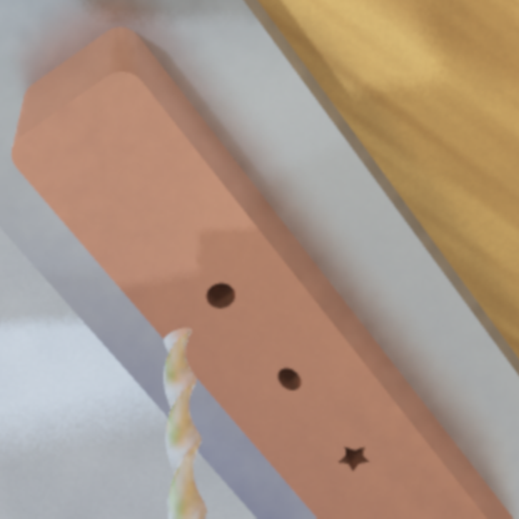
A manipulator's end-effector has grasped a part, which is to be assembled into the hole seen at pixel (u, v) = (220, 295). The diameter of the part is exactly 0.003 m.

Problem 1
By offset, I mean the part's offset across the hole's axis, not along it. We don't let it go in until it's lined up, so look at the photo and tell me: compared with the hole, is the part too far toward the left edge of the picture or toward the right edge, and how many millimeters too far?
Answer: Toward the left edge, 5.2 mm

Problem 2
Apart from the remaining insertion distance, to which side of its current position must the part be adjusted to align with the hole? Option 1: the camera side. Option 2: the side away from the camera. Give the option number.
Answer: 2

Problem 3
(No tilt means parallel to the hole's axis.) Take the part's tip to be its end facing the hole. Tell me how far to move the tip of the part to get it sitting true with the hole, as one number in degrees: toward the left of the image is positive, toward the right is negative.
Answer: 2°

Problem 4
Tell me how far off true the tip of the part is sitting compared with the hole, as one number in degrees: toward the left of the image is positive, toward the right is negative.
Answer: -2°
